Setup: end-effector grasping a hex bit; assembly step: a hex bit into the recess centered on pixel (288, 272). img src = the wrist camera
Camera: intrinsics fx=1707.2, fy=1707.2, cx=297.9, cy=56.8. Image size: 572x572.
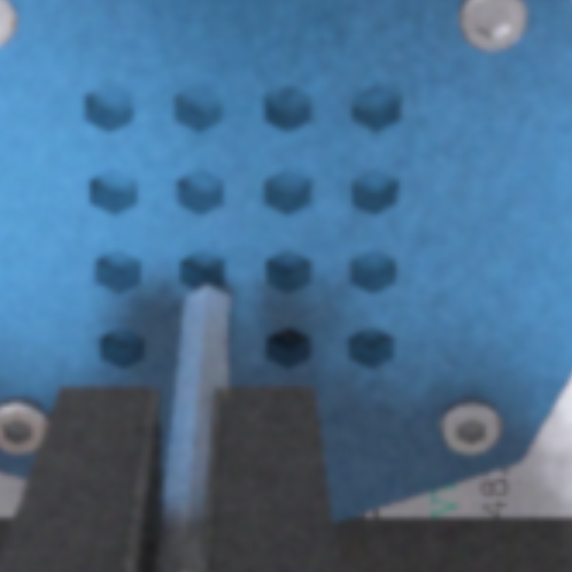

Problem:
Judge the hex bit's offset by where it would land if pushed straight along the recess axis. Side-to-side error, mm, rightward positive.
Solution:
-7.2 mm
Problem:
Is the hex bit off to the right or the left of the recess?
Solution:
It's off to the left.
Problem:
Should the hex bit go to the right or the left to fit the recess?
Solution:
It should go to the right.
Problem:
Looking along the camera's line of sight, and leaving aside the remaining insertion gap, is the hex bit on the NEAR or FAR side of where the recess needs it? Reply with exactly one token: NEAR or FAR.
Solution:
FAR
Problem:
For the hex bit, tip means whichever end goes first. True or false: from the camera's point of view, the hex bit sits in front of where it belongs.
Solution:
False
